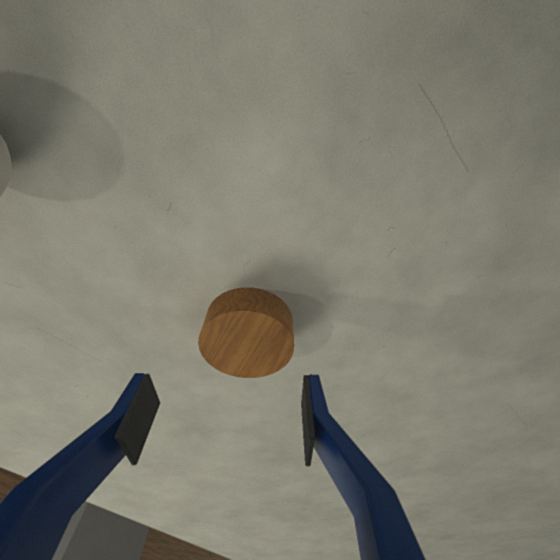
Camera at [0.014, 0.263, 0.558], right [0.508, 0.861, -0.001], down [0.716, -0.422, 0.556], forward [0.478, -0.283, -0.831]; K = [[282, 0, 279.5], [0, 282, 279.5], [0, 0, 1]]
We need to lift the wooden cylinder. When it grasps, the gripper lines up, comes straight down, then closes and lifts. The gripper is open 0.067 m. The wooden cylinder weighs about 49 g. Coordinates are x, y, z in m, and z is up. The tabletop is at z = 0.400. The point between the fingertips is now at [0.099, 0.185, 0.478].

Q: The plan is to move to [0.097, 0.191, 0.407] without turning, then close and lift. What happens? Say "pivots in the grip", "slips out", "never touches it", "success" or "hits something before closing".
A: slips out

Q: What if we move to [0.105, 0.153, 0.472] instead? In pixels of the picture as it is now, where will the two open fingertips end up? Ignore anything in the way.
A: [122, 403] and [251, 404]

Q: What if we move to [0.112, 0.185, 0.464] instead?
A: [183, 377] and [311, 378]

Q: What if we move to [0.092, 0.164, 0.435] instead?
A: [147, 330] and [259, 331]

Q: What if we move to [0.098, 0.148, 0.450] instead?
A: [125, 364] and [241, 365]
